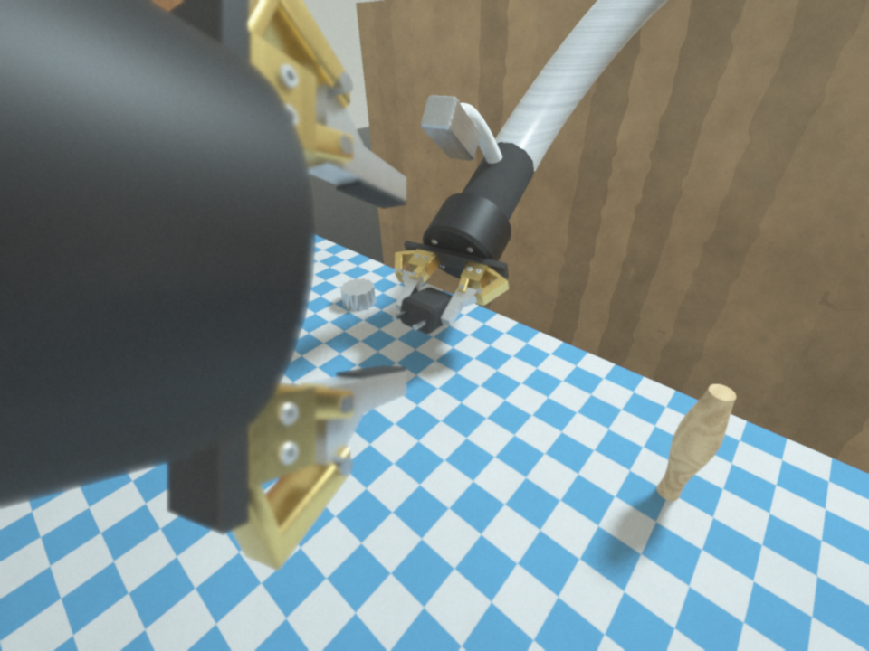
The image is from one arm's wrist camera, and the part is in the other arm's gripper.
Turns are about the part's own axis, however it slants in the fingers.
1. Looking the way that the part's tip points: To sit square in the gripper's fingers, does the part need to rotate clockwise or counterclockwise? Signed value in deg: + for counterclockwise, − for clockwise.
-6

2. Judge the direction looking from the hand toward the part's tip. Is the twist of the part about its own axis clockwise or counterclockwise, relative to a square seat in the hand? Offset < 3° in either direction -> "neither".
counterclockwise
